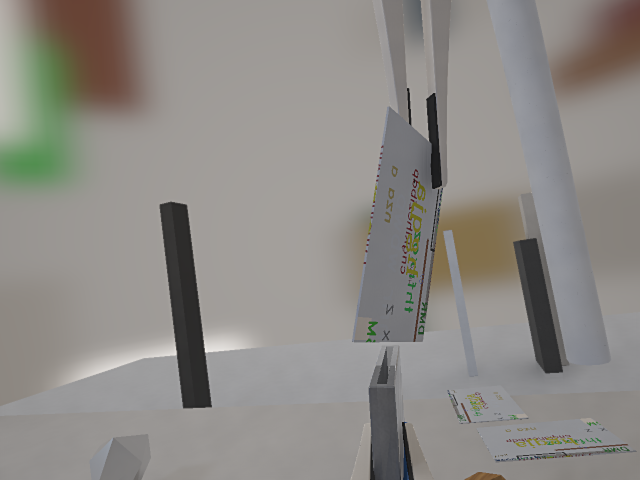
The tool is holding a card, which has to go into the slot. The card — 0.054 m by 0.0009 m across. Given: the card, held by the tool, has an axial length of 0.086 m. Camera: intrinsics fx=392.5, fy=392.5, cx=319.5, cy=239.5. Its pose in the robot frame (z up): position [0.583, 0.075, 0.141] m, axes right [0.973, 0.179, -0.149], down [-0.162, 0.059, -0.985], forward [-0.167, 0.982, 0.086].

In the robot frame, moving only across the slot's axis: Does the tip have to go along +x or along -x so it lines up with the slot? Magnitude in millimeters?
2.5 mm -x
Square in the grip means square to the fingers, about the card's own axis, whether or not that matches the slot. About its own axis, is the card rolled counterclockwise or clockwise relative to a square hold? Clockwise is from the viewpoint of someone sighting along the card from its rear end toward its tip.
counterclockwise
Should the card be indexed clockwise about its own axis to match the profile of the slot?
no
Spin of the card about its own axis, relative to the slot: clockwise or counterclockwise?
clockwise
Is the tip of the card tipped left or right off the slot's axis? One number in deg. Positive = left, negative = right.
12
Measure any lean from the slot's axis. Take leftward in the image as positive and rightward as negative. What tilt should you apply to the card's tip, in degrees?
-12°
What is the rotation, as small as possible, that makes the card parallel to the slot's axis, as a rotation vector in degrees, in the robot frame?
[5, -12, -1]
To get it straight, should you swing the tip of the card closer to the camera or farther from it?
farther
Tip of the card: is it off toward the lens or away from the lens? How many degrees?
Toward the lens, 5°
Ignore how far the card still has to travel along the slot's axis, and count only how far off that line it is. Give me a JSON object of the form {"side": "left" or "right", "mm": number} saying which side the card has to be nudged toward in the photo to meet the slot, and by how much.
{"side": "left", "mm": 2.6}
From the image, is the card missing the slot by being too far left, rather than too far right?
No
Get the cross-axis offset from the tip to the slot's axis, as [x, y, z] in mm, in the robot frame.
[-2.5, -0.8, 0.2]
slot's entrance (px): (386, 361)
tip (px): (391, 341)
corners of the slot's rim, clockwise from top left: (386, 346), (393, 346), (386, 383), (376, 383)
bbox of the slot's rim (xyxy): [376, 346, 393, 383]
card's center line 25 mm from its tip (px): (400, 279)
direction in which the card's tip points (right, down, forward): [-0.16, 0.98, -0.11]
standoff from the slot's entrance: 7.4 mm
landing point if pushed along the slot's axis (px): (393, 361)
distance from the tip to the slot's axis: 2.7 mm
